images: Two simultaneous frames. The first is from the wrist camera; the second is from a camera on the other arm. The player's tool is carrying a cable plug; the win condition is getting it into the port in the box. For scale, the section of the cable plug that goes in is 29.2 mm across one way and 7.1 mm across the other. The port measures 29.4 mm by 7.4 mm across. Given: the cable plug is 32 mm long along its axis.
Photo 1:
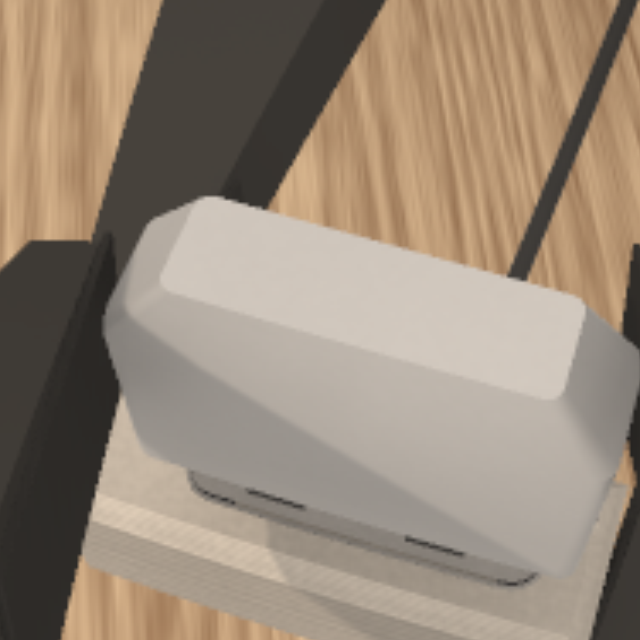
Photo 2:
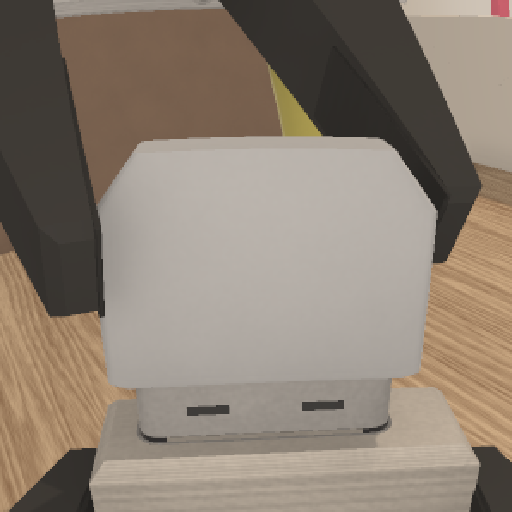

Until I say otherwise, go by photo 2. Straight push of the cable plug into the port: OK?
Yes. It's lined up and straight, so push it straight in.
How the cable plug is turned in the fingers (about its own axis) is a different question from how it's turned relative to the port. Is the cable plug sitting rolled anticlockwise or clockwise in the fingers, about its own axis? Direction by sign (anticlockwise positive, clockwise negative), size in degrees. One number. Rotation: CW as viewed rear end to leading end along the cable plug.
-16.9
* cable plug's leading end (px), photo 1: (368, 499)
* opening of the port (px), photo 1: (368, 501)
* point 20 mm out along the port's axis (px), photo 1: (370, 388)
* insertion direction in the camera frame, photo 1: [-0.08, 0.56, 0.83]
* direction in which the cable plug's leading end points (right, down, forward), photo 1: [-0.08, 0.56, 0.83]
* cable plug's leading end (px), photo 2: (264, 417)
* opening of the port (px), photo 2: (264, 420)
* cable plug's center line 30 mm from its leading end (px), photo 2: (263, 161)
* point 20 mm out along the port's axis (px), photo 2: (263, 258)
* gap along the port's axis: 0.4 mm
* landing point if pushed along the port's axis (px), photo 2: (264, 420)
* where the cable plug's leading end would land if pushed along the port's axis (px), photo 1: (368, 501)
